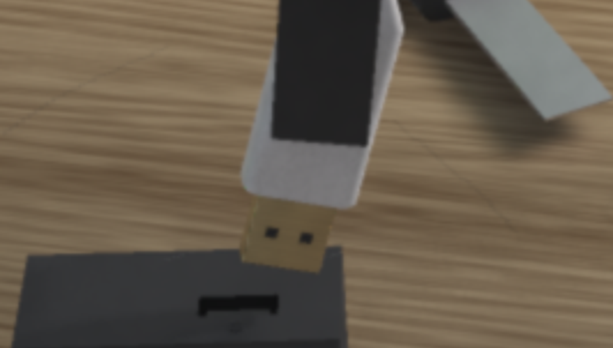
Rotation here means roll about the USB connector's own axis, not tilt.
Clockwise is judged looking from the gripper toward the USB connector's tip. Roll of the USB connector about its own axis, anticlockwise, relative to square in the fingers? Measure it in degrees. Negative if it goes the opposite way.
+7.1
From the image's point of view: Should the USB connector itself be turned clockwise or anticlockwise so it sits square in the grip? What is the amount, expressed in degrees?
7.1° clockwise
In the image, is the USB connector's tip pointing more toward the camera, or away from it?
Away
